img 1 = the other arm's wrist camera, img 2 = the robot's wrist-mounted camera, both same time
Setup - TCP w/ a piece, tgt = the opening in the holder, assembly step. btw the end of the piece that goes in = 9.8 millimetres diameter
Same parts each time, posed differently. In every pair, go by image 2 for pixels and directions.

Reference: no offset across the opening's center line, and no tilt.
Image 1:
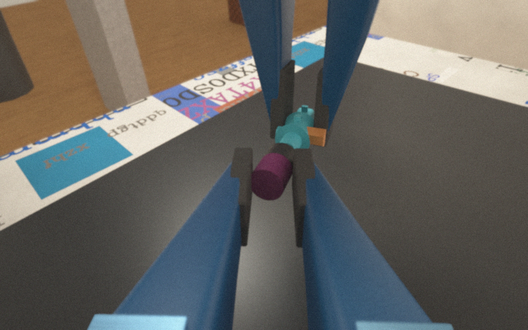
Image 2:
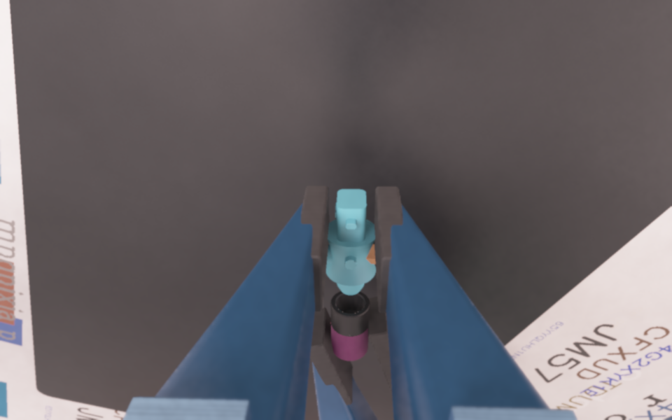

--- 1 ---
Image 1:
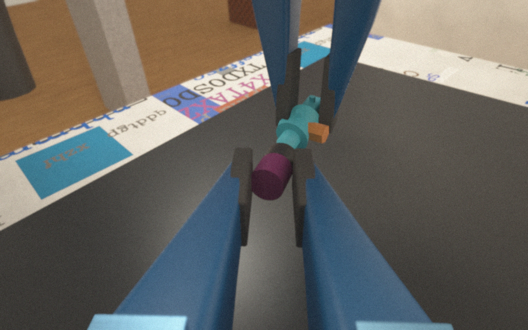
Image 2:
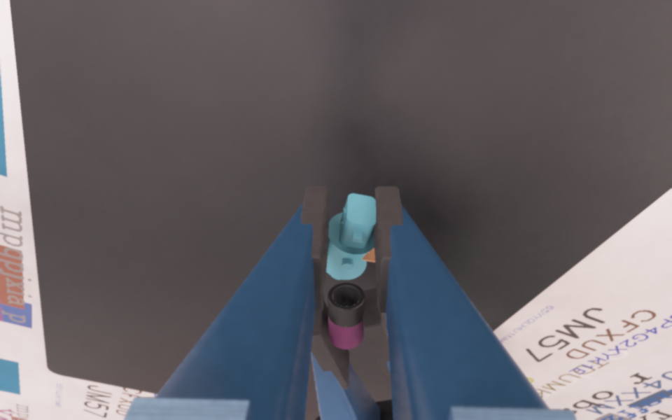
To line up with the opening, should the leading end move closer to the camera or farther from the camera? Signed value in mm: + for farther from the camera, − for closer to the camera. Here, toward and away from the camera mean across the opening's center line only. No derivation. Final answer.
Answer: -2.1

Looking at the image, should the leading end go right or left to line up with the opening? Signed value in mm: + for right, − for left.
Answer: 3.1
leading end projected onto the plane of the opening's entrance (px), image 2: (338,291)
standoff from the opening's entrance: 11.0 mm

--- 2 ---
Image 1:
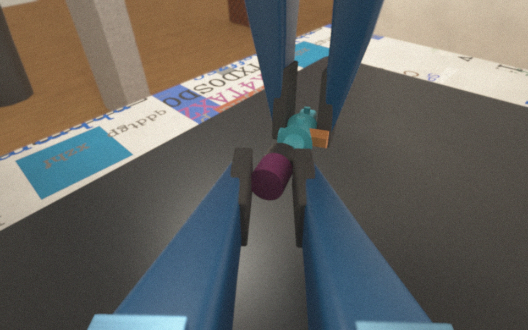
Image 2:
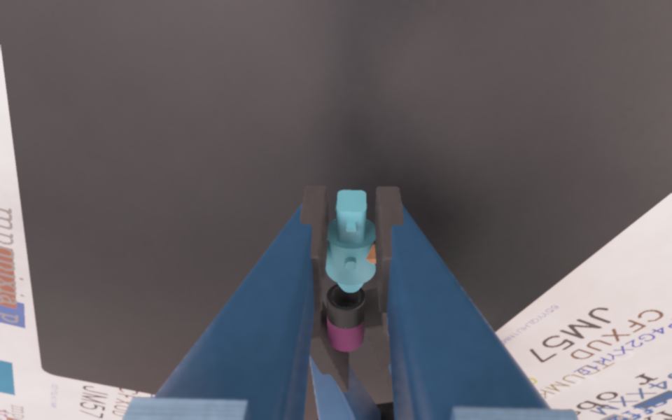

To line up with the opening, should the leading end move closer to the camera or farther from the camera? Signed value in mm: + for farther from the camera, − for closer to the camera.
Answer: 0.1

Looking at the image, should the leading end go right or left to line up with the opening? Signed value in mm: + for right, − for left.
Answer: -1.6
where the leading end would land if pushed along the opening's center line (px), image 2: (350,295)
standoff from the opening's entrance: 5.5 mm
